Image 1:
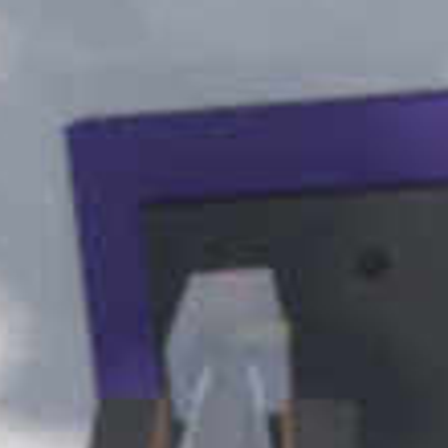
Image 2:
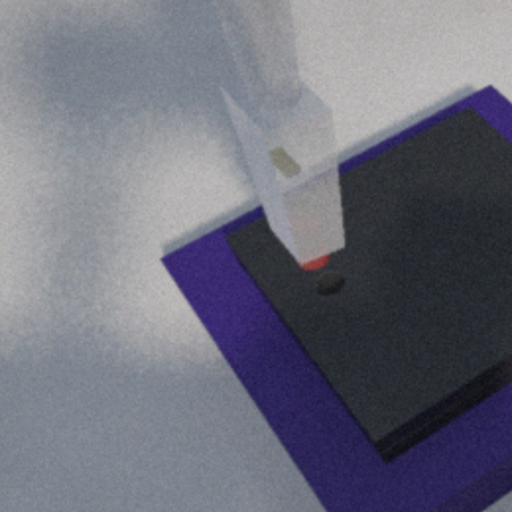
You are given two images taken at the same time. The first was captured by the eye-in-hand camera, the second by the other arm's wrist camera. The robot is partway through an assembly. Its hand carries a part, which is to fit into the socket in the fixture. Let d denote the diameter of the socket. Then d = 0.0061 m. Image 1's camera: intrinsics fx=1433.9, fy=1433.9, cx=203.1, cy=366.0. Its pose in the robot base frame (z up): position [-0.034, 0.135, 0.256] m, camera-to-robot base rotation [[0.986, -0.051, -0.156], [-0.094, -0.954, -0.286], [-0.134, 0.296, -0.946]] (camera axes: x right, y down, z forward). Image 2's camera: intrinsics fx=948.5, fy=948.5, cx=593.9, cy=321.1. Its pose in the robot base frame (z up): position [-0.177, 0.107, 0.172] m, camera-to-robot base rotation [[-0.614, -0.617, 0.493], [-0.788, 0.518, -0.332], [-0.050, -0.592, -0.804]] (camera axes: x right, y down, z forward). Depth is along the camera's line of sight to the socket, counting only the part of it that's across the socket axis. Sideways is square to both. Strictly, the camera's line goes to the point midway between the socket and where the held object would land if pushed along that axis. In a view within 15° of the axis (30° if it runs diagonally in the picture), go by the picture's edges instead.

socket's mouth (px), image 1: [375, 262]
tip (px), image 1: [234, 283]
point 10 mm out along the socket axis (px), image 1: [374, 277]
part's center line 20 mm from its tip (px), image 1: [231, 342]
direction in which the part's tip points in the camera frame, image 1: [0.04, -0.44, 0.89]
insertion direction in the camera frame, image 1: [0.13, -0.30, 0.95]
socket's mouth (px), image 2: [330, 283]
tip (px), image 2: [312, 259]
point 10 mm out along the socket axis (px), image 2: [316, 251]
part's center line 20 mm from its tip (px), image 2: [290, 161]
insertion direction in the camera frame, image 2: [0.05, 0.59, 0.80]
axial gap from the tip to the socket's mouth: 29.4 mm
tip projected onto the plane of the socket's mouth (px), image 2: [356, 356]
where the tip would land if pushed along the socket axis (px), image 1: [254, 241]

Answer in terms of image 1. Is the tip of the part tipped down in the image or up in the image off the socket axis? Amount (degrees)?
9° up

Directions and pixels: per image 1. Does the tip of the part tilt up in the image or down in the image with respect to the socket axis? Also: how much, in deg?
9° up

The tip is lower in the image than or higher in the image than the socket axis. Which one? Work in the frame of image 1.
higher

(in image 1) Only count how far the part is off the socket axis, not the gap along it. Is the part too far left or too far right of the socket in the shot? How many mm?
Left, 20.2 mm

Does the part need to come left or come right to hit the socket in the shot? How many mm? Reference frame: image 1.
Right, 20.2 mm

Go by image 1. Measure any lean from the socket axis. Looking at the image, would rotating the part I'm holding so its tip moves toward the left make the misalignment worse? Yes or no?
Yes

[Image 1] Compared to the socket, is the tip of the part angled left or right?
Left.
